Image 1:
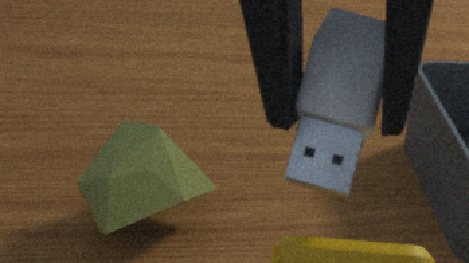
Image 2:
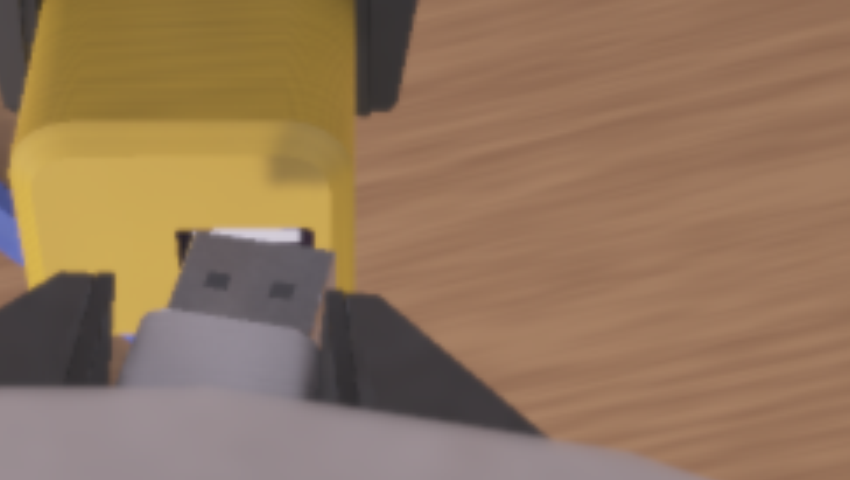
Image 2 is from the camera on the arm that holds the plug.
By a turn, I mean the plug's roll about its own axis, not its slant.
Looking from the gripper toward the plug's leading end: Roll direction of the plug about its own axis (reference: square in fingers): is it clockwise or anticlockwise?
Anticlockwise
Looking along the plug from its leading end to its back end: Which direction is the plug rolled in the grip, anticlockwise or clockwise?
Clockwise
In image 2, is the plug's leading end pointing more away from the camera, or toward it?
Away
